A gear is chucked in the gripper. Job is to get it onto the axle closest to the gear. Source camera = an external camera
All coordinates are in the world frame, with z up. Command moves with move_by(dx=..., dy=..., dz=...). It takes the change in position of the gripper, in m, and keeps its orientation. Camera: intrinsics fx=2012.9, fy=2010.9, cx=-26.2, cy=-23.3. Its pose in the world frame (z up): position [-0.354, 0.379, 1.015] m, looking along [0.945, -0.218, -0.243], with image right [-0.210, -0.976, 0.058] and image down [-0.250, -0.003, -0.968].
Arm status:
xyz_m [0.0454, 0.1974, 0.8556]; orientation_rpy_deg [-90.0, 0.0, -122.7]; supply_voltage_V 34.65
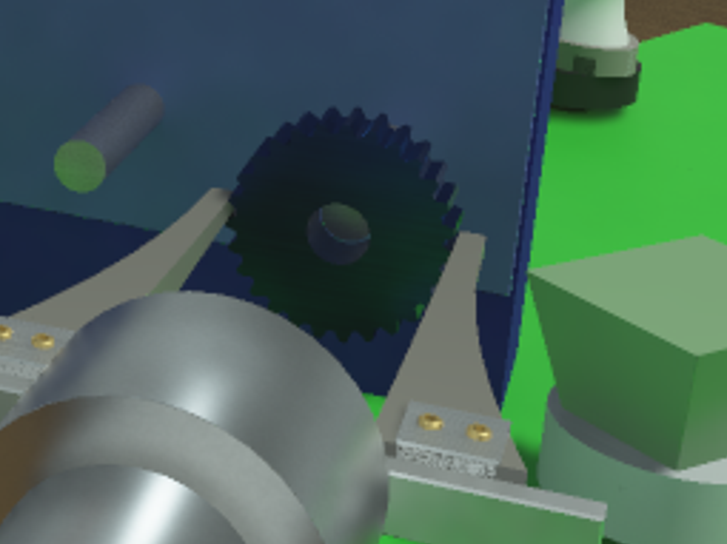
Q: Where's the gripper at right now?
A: [0.0454, 0.1974, 0.8556]
